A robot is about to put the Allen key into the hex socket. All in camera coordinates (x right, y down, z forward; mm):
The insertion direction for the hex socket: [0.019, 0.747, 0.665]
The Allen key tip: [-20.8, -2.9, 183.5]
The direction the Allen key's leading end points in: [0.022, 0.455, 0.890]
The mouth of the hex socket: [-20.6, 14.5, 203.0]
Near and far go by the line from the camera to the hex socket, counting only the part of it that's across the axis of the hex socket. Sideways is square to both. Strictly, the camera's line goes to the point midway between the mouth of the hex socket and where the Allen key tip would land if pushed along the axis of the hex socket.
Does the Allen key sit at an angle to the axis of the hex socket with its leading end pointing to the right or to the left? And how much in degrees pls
Right, 4°

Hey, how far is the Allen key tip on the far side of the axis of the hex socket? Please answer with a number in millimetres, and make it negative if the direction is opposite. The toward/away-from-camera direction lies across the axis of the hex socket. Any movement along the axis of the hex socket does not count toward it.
-3.0

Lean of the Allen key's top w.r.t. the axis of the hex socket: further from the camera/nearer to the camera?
Nearer

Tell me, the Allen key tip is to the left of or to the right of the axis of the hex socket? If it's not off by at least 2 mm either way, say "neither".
neither
